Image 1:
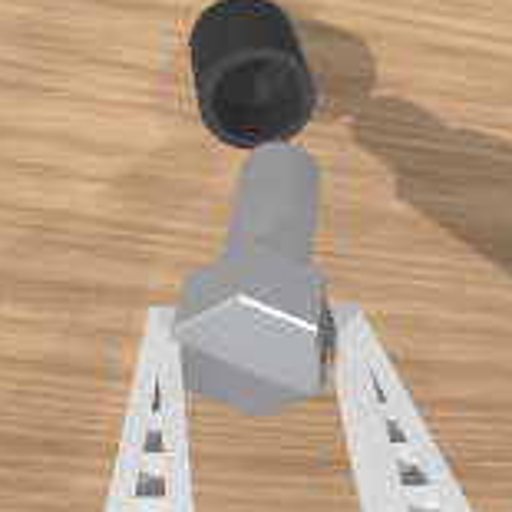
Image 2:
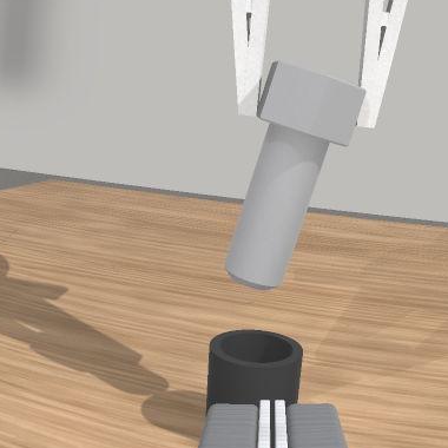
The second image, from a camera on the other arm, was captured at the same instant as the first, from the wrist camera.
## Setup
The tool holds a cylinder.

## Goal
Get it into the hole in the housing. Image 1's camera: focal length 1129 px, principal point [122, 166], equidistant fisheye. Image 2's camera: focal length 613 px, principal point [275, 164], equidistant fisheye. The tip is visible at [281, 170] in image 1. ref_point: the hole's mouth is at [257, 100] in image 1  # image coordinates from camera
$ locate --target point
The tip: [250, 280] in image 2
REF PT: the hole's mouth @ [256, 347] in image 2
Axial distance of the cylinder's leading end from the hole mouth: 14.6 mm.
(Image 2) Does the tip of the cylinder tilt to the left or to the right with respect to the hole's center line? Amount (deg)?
13° left
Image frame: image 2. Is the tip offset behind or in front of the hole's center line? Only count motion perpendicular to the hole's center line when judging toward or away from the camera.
behind
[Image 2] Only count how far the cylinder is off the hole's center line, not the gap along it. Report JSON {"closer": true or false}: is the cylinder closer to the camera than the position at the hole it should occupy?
{"closer": false}
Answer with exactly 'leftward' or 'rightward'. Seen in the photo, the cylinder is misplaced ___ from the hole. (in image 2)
leftward
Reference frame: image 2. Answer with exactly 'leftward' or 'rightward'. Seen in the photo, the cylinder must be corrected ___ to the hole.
rightward
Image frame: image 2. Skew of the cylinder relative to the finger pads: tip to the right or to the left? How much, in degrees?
13° left
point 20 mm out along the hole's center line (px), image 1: [271, 154]
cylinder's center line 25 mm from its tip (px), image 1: [267, 251]
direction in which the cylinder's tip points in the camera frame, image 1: [0.21, -0.53, 0.82]
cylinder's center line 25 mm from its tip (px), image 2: [282, 184]
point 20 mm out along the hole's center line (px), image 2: [262, 268]
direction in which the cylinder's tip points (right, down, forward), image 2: [-0.31, 0.95, 0.10]
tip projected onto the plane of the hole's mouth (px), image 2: [246, 335]
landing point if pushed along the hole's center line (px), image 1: [270, 130]
